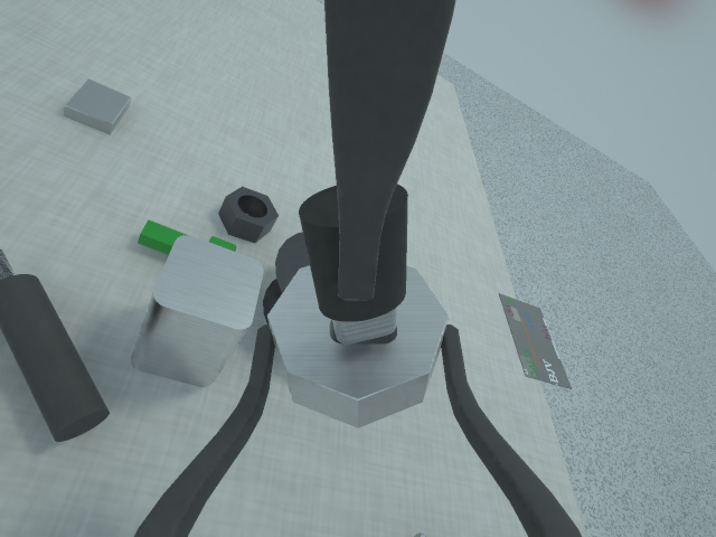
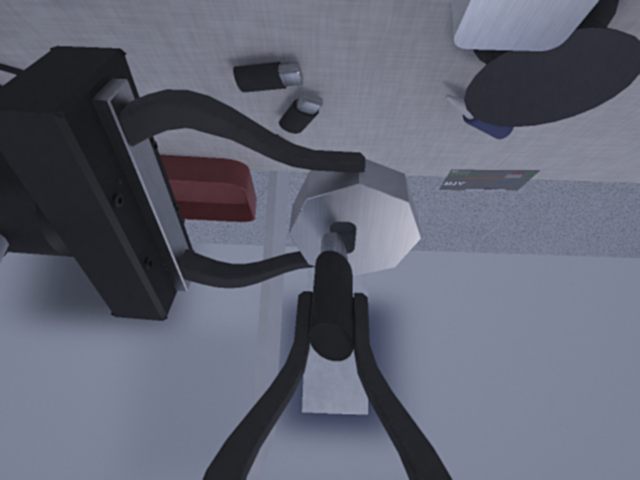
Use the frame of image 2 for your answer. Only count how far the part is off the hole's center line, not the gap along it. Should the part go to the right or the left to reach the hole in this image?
The right

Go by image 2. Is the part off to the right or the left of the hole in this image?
The left

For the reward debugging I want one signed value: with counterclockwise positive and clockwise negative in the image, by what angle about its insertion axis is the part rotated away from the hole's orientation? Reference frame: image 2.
14°

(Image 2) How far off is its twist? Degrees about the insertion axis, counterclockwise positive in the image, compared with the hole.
+14

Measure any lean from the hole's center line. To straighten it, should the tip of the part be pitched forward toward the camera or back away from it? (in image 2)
The tip should be pitched forward toward the camera.

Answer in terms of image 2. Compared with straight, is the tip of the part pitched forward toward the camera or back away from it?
The tip is pitched back away from the camera.

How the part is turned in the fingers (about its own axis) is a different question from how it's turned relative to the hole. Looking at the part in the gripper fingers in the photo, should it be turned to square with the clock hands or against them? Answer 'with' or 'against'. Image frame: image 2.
with

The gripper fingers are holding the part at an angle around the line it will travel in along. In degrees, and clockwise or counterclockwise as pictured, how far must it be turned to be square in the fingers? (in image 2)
13 degrees, clockwise

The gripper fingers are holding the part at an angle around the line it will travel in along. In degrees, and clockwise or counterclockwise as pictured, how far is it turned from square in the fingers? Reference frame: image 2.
13 degrees, counterclockwise
